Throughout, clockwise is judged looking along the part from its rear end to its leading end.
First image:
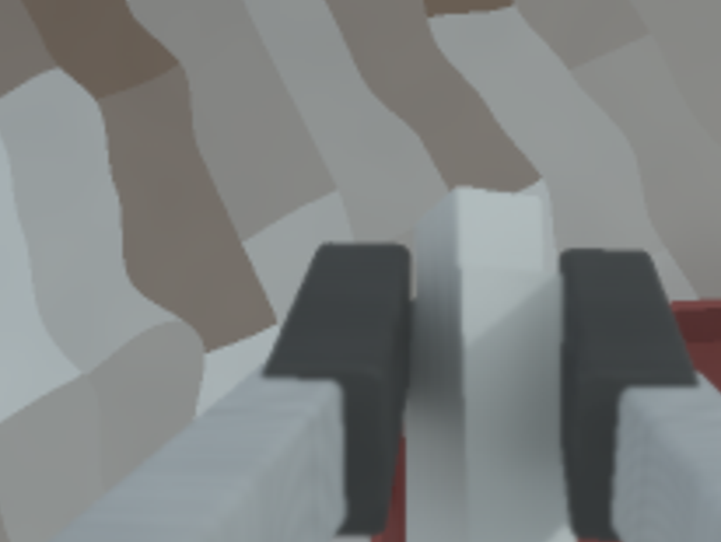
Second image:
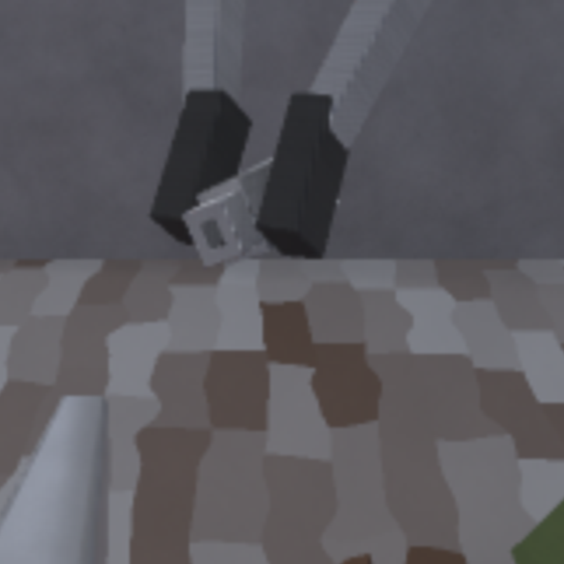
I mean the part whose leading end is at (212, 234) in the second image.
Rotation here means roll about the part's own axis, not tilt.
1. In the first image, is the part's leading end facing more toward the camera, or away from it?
away

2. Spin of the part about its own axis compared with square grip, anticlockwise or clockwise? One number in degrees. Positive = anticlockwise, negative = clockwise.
-23

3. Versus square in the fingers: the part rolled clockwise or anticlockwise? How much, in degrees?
clockwise, 23°

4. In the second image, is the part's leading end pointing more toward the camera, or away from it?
toward
